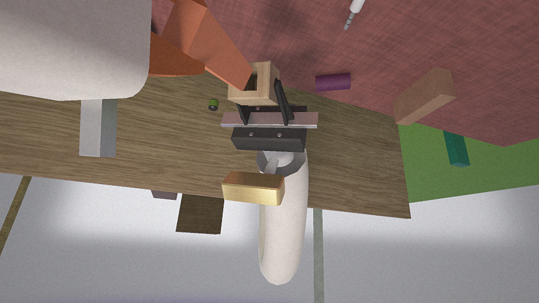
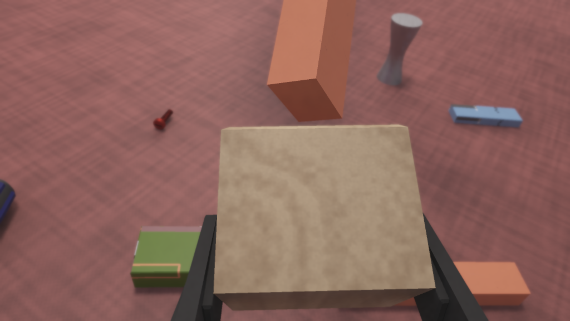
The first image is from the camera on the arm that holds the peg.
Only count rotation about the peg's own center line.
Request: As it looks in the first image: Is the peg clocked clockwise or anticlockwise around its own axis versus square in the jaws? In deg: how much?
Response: 25° clockwise
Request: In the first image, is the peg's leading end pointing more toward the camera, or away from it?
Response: away
